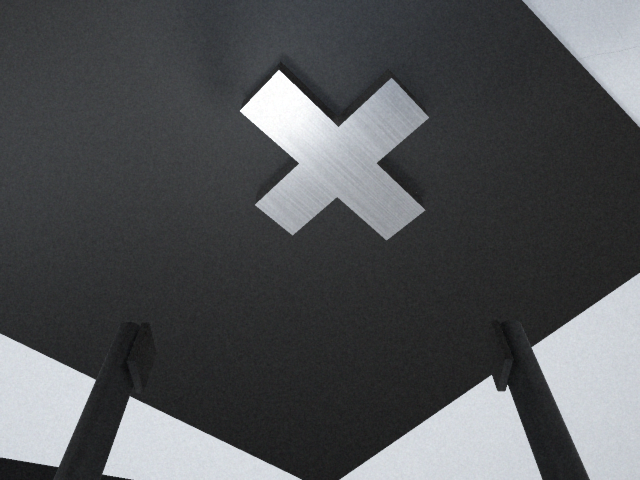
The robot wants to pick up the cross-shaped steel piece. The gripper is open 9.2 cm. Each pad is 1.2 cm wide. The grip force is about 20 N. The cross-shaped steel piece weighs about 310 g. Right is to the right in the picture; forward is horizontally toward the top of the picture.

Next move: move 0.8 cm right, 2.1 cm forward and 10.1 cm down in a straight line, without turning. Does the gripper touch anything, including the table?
No.
